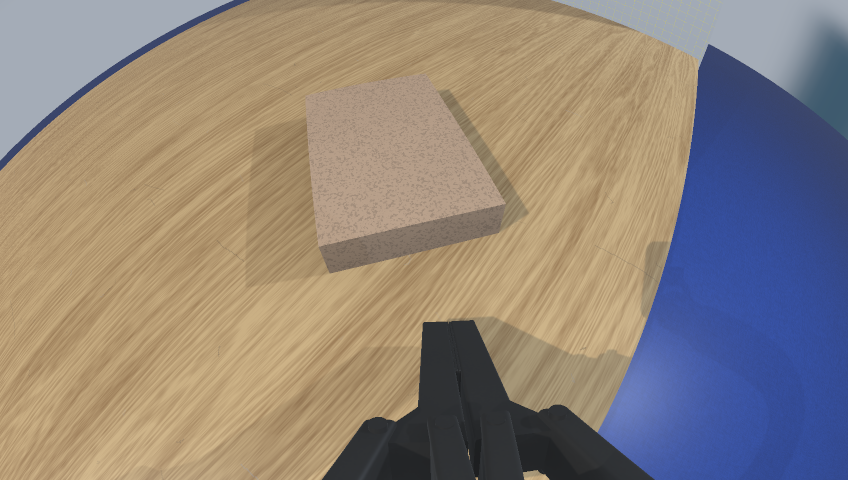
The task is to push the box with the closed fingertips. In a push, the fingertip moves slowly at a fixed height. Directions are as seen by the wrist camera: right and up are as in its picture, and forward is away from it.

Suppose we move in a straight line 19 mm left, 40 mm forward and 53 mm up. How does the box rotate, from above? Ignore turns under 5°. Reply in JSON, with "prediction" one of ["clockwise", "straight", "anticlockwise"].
{"prediction": "straight"}
